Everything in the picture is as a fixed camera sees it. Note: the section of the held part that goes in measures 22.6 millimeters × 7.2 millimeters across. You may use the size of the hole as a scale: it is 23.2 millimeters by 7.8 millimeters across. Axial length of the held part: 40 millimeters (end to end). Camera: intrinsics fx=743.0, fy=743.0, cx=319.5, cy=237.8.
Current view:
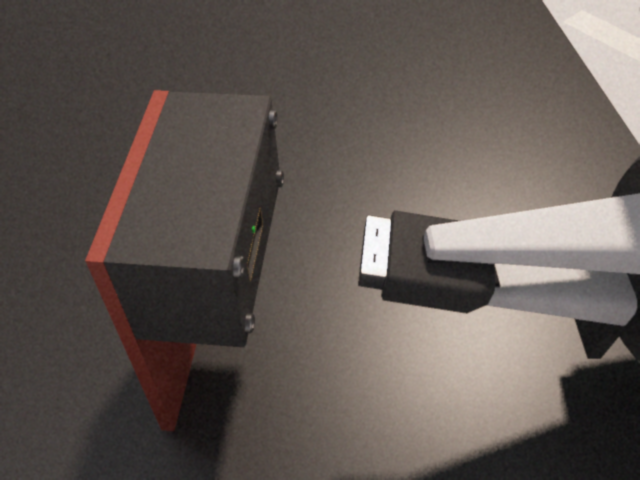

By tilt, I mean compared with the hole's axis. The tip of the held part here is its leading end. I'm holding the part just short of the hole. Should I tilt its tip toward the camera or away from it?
Away from the camera.
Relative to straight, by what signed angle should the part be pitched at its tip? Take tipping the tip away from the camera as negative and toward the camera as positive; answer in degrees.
-6°
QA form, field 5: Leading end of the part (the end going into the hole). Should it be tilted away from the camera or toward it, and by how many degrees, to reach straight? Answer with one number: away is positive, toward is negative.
6°
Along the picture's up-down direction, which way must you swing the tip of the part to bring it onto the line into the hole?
Downward
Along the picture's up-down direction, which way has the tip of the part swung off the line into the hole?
Upward
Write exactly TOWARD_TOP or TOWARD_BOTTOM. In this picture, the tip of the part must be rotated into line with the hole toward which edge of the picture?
TOWARD_BOTTOM
